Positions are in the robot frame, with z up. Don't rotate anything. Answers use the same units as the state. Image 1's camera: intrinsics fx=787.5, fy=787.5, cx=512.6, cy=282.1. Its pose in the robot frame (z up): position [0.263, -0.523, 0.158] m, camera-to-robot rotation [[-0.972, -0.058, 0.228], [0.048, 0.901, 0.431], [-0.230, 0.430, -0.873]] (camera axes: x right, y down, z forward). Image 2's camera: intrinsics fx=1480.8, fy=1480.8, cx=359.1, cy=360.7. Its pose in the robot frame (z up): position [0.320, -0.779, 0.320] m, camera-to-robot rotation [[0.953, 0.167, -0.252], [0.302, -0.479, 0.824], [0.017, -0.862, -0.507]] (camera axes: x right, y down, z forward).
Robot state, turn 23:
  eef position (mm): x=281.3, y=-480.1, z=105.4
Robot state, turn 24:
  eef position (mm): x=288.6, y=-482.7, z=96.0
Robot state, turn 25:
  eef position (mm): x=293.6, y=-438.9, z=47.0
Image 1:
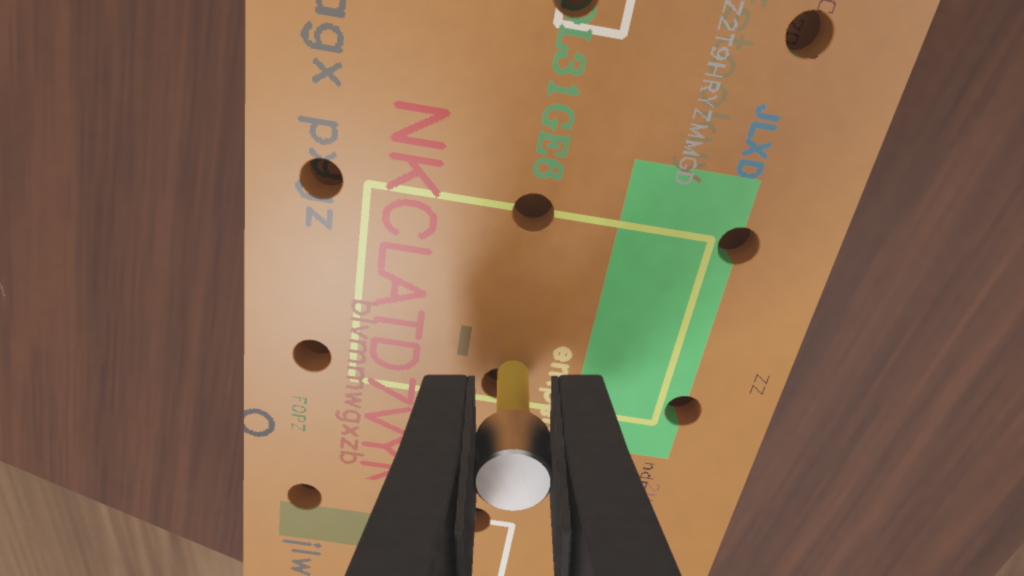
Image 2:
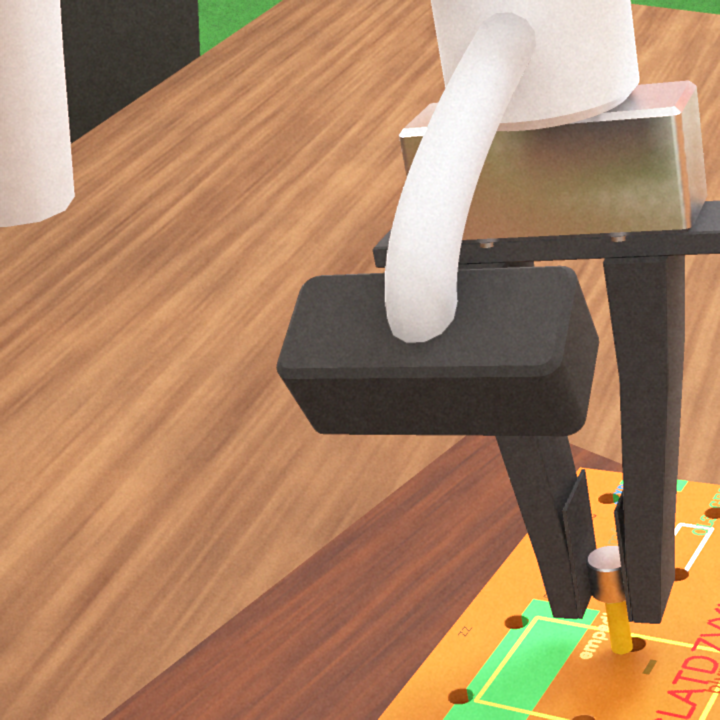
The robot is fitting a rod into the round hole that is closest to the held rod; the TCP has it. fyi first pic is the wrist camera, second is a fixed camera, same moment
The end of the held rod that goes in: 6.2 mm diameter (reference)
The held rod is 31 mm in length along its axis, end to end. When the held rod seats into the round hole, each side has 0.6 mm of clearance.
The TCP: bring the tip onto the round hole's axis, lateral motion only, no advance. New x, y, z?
x=296.3, y=-436.0, z=47.4
